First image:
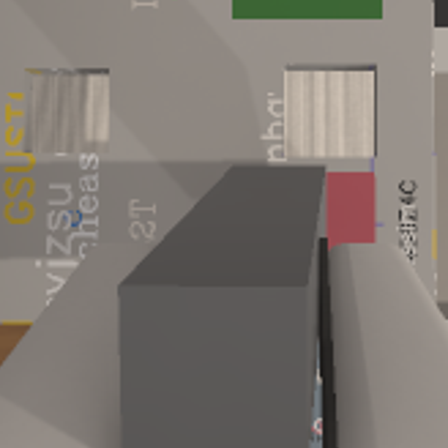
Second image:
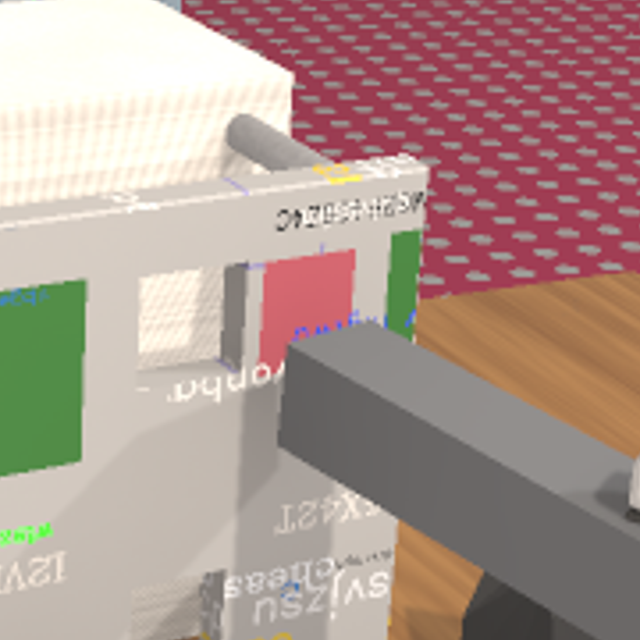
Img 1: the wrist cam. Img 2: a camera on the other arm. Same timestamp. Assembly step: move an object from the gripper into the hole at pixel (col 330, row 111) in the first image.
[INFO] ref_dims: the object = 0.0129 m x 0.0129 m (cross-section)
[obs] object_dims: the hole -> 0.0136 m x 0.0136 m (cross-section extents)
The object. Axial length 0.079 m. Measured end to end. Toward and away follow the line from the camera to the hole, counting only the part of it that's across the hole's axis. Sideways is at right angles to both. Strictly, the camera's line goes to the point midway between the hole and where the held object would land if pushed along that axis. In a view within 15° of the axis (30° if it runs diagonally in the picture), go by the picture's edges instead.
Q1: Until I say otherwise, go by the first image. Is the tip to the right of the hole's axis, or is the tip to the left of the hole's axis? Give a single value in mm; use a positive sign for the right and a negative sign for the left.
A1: -7.2
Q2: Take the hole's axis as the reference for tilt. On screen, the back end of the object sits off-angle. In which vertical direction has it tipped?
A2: Down
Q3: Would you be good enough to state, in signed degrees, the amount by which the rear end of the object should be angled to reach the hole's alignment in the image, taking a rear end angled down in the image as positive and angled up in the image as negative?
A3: -11°
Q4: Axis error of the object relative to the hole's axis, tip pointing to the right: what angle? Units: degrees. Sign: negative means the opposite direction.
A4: 3
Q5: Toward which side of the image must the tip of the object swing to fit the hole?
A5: Left
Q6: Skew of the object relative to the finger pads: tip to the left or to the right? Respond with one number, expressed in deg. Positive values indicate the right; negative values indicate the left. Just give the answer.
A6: 3
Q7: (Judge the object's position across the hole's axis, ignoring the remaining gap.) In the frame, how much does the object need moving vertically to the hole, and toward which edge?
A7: 14.7 mm, toward the top edge
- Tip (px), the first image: x=280, y=210
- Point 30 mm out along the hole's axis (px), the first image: x=338, y=77
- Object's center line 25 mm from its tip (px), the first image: x=267, y=241
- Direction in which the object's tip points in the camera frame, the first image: [0.05, -0.12, 0.99]
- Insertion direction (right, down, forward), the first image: [0.00, 0.07, 1.00]
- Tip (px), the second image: x=323, y=382
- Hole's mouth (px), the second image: x=192, y=326
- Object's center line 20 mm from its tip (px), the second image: x=445, y=451
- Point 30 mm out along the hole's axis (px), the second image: x=331, y=429
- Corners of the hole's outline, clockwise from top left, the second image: x=141, y=277, x=248, y=261, x=241, y=372, x=136, y=391
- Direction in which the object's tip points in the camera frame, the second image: [-0.65, -0.36, 0.66]
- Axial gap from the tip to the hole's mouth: 5.3 mm
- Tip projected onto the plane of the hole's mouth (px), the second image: x=300, y=365
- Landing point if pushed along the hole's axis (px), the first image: x=280, y=212
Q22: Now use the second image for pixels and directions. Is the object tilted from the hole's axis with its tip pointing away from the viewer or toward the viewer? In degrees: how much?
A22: Toward, 10°
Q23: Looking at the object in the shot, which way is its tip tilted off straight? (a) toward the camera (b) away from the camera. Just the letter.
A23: a
